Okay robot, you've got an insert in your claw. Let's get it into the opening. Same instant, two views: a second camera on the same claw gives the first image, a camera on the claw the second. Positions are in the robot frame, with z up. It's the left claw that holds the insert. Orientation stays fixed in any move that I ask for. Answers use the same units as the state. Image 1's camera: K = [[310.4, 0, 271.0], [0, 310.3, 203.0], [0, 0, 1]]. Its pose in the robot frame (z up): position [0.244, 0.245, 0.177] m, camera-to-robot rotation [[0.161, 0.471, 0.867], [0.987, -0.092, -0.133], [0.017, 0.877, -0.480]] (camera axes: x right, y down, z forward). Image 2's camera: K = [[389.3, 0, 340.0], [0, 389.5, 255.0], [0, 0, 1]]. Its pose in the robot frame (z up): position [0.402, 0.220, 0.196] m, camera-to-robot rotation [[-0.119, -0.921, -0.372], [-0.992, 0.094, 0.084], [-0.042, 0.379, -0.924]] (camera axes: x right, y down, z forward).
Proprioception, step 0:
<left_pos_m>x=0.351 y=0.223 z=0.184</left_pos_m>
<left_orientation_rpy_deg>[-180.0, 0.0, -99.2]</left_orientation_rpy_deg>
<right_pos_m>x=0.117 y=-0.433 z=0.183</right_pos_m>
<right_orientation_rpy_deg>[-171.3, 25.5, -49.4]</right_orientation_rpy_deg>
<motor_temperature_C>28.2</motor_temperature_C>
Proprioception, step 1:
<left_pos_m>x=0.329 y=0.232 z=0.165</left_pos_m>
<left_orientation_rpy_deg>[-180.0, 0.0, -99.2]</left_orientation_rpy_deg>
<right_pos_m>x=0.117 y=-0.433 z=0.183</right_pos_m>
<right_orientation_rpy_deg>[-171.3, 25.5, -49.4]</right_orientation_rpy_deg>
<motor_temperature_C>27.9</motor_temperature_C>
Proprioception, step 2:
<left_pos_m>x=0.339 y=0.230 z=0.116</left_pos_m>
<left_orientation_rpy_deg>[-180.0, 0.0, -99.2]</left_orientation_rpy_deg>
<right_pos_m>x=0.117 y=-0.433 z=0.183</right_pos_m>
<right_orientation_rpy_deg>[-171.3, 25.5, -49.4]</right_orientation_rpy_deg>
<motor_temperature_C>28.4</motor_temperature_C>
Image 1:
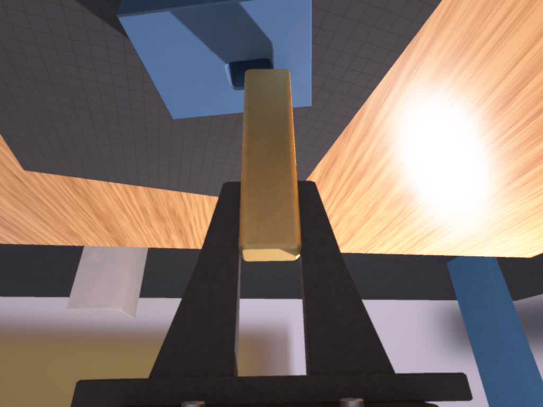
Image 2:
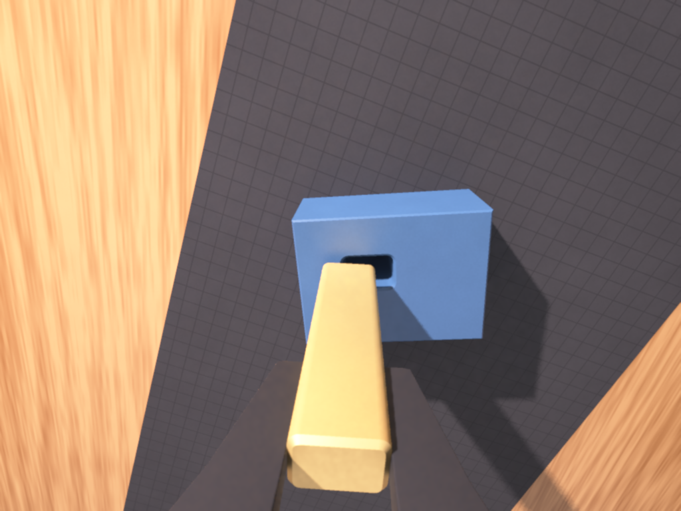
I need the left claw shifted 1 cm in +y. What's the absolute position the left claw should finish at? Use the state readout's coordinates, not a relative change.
x=0.339 y=0.240 z=0.116

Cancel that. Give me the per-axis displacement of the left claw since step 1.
x=0.010 y=-0.002 z=-0.049

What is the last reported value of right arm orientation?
[-171.3, 25.5, -49.4]

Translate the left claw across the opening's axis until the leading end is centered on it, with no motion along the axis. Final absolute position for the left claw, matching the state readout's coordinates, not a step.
x=0.338 y=0.222 z=0.116
